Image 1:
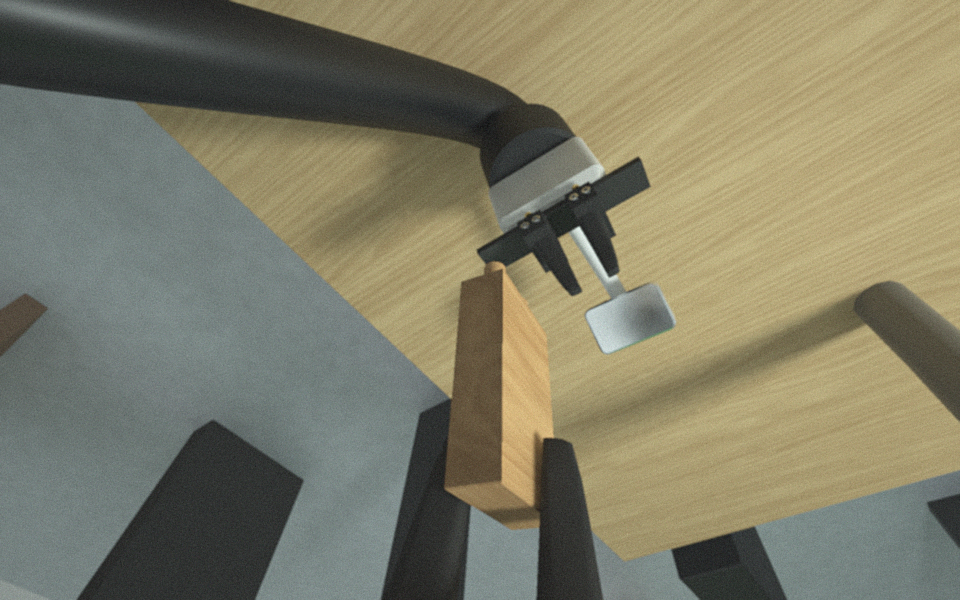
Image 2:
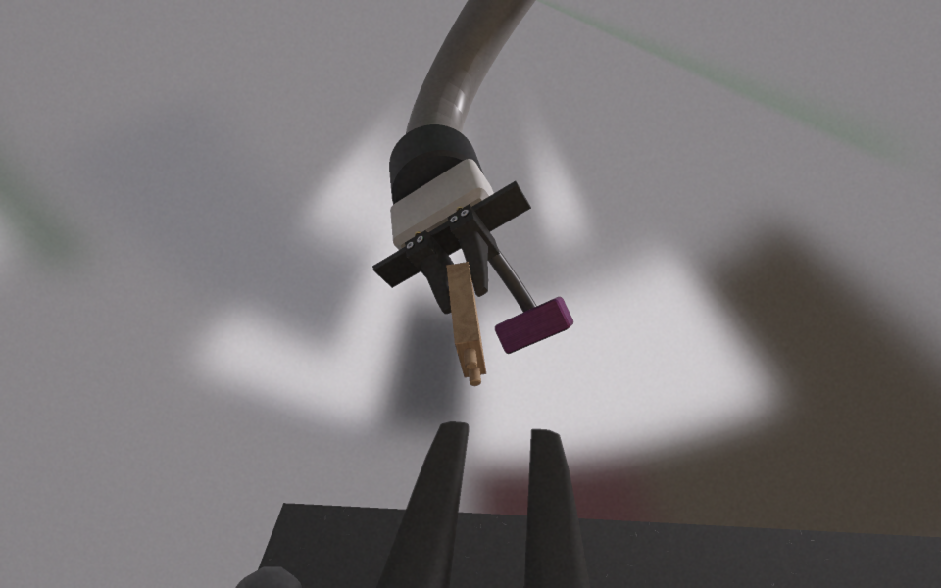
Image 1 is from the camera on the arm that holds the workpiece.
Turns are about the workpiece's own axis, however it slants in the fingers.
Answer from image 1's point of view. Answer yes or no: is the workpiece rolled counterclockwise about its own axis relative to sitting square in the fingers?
yes
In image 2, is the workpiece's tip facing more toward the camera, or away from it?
toward
